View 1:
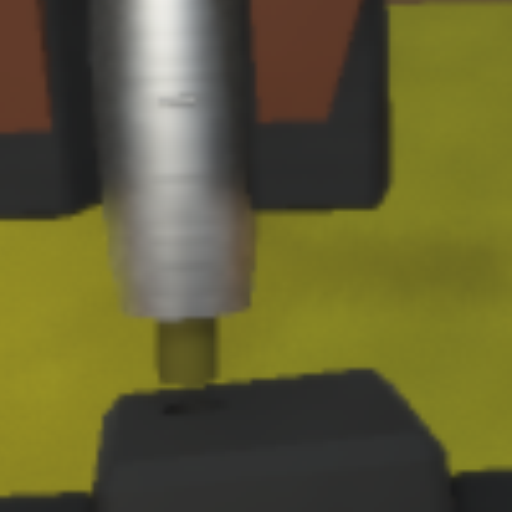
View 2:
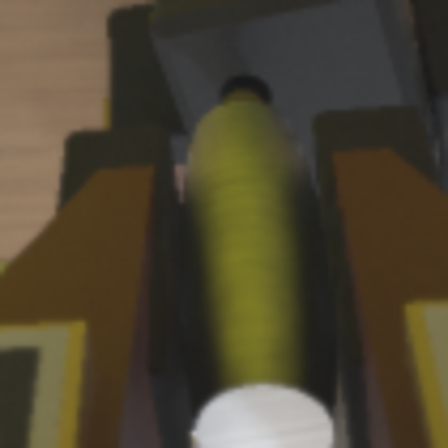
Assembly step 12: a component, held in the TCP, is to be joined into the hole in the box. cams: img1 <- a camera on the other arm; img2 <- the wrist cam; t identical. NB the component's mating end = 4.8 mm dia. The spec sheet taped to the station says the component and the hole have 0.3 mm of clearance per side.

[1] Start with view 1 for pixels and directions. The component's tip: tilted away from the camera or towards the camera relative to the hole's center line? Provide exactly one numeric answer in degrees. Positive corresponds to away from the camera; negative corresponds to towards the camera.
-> +1

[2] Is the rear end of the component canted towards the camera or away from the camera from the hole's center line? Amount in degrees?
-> towards, 1°

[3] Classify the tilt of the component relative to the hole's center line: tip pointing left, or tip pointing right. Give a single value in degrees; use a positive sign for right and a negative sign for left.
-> -4

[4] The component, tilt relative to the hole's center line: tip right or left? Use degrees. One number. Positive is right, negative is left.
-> -4
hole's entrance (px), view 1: (195, 407)
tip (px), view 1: (188, 379)
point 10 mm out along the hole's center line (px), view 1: (180, 281)
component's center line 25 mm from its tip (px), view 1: (174, 58)
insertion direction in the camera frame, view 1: [0.11, 0.99, 0.10]
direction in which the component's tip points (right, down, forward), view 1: [0.05, 0.99, 0.12]
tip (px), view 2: (242, 109)
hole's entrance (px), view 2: (245, 96)
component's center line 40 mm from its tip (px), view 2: (263, 420)
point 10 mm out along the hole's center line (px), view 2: (242, 156)
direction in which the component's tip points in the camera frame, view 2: [0.08, -0.48, 0.87]
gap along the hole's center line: 2 mm
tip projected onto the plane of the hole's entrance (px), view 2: (243, 96)
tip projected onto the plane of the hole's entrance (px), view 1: (191, 407)
